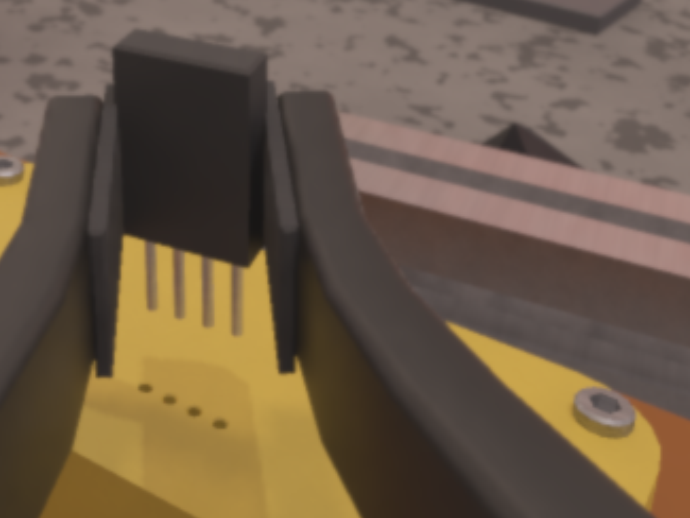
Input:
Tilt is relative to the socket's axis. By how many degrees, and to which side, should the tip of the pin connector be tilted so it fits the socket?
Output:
5° to the left
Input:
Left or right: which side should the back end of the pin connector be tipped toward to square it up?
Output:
Right
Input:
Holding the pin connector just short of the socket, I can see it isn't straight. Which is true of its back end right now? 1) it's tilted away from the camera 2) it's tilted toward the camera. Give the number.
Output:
2
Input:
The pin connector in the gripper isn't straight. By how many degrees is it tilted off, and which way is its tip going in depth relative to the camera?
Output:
7°, tip away from the camera
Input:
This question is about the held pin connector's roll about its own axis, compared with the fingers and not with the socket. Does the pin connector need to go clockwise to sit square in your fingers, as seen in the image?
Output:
No
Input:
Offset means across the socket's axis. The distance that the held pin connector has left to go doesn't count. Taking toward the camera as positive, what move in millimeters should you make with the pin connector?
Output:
-2.1 mm
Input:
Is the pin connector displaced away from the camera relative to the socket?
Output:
No
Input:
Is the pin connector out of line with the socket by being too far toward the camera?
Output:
Yes
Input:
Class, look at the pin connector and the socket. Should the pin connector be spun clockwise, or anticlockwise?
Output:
clockwise
